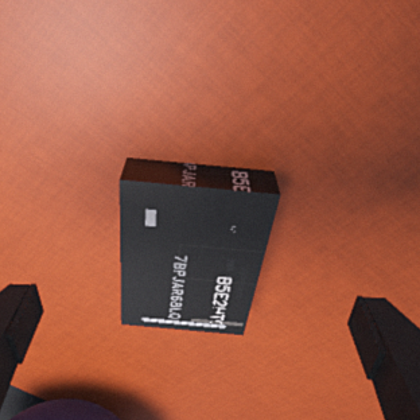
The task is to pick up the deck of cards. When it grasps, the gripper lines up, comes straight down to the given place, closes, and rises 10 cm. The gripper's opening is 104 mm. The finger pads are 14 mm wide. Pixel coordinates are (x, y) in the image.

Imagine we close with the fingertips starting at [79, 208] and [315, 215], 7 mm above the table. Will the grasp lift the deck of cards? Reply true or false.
true
